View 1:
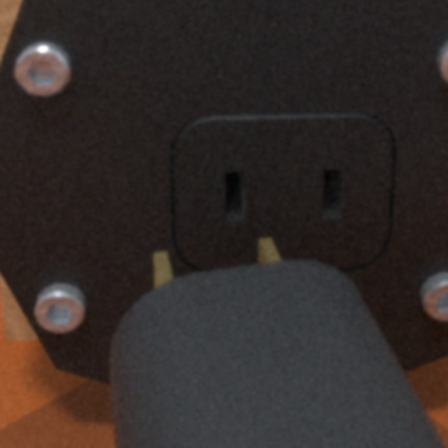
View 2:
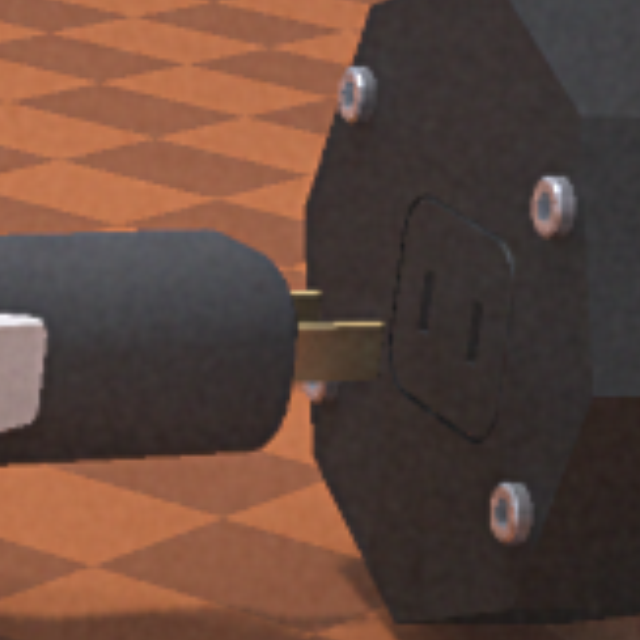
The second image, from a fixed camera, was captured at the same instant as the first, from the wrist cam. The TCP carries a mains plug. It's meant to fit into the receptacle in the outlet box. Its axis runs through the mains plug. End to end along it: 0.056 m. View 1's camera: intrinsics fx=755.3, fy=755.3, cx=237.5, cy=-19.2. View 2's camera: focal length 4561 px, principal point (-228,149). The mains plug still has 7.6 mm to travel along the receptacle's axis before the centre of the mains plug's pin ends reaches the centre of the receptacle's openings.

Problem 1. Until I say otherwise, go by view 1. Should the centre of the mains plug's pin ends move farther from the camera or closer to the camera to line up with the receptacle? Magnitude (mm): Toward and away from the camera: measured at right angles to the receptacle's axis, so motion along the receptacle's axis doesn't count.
closer, 3.9 mm
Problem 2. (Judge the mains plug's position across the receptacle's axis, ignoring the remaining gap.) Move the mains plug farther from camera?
No
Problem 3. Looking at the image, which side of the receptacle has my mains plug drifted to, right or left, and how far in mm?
Left, 9.7 mm
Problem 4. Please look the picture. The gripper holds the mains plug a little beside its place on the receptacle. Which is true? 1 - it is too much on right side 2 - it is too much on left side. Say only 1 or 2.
2
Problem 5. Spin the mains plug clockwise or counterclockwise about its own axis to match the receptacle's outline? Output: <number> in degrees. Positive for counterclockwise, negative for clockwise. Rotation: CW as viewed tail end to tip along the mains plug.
0.0
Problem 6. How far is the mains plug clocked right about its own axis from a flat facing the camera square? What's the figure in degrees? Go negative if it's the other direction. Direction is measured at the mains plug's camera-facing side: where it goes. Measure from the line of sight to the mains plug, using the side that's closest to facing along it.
13.8
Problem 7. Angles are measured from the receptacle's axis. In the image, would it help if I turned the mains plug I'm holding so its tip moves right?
Yes
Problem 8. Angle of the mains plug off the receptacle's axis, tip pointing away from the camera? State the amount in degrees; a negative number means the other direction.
-1.2
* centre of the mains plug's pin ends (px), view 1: (213,266)
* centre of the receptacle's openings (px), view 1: (283,195)
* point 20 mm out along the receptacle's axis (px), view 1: (303,298)
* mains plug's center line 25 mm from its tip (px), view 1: (264,436)
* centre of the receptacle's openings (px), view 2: (450,317)
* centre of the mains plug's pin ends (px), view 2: (347,334)
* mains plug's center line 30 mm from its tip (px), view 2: (118,344)
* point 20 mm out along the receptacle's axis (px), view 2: (283,314)
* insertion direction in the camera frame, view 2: [0.95, 0.03, 0.30]
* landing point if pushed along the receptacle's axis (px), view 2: (410,335)
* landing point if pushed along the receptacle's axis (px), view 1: (212,229)
